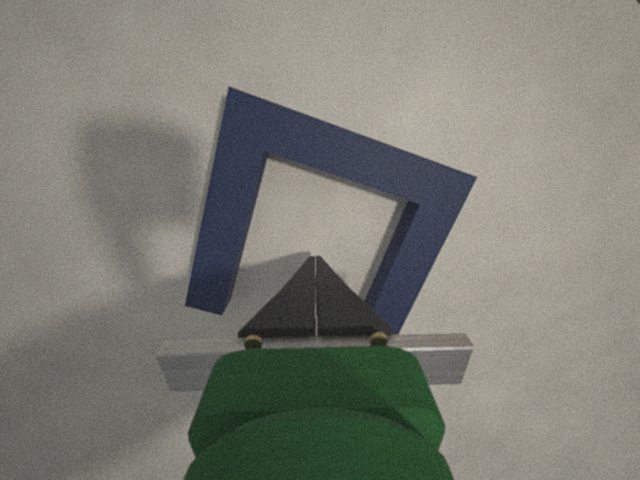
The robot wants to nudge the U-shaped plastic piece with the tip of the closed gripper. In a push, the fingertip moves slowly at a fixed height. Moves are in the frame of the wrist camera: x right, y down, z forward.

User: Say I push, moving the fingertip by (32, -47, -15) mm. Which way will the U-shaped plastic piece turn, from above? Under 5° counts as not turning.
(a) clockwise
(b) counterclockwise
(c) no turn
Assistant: c
